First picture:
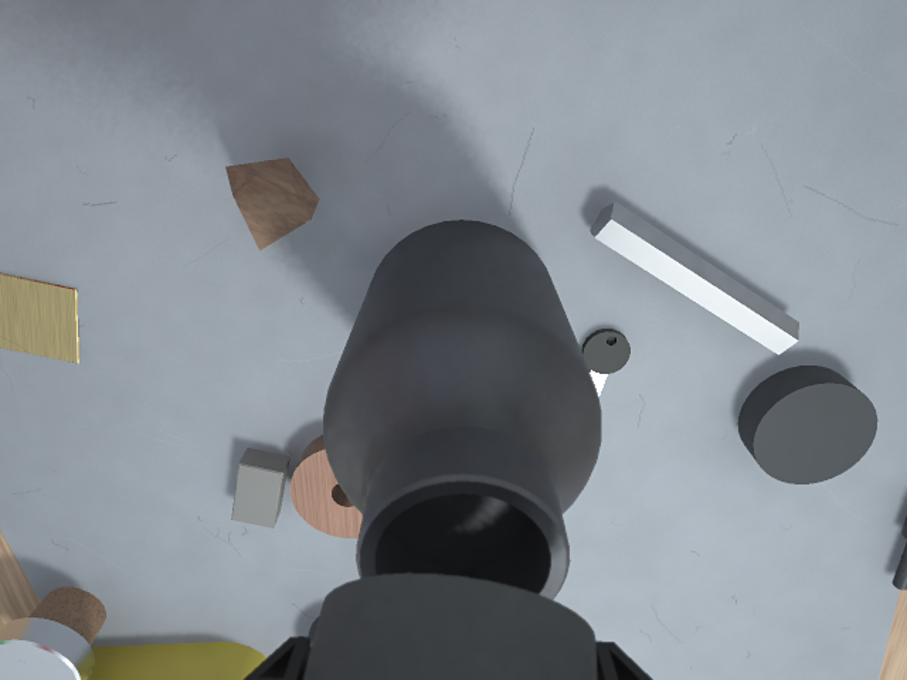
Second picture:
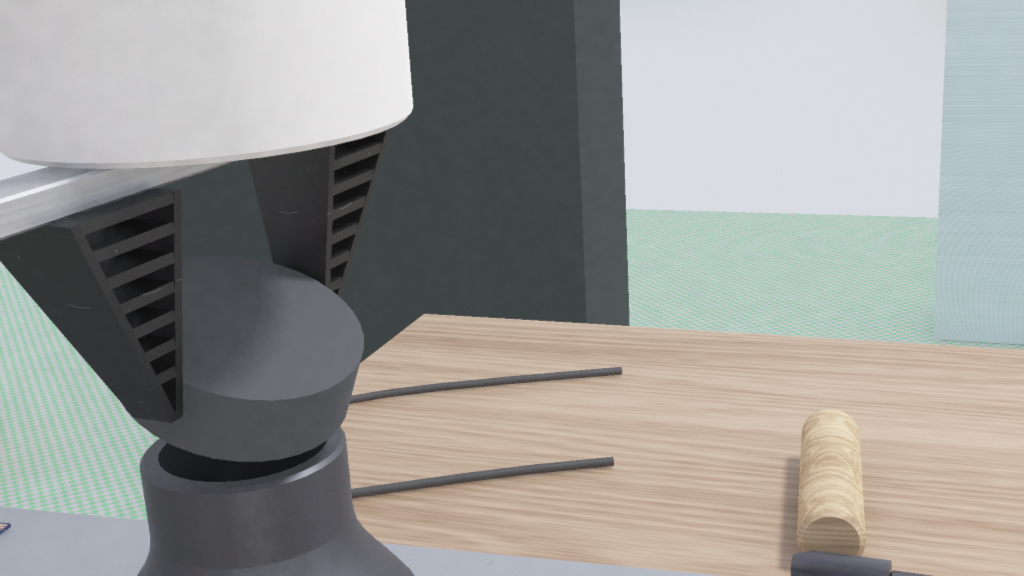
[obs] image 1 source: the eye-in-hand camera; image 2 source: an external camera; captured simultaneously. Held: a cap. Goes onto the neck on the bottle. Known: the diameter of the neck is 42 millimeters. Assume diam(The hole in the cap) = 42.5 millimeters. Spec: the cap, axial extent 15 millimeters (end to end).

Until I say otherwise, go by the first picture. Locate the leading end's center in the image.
[456, 627]
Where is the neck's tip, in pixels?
[462, 564]
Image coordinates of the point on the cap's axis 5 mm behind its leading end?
[453, 658]
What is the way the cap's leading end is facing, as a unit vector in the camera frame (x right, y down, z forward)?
[0.12, -0.74, 0.67]
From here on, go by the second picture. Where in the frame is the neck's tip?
[243, 445]
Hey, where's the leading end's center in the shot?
[233, 383]
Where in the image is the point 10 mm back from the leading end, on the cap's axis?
[241, 344]
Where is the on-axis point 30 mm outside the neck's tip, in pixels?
[226, 307]
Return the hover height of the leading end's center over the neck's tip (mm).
14.1
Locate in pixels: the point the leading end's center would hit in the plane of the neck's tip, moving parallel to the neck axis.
[242, 447]
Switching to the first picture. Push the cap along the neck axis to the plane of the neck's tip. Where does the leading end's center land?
[457, 566]
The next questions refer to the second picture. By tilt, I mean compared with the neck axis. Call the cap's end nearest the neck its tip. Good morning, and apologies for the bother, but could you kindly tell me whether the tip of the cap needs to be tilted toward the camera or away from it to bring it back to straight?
Toward
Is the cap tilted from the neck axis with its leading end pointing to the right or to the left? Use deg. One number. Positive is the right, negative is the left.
-14.2
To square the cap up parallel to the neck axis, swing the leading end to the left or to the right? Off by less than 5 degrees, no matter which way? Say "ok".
Right
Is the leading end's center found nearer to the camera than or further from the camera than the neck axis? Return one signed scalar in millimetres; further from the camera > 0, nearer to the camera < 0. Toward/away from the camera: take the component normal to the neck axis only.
-1.1
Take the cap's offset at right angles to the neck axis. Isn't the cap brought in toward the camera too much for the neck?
Yes
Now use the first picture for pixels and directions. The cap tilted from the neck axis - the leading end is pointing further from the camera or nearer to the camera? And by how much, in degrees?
23.2 degrees nearer
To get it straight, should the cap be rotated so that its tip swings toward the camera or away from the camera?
Away from the camera
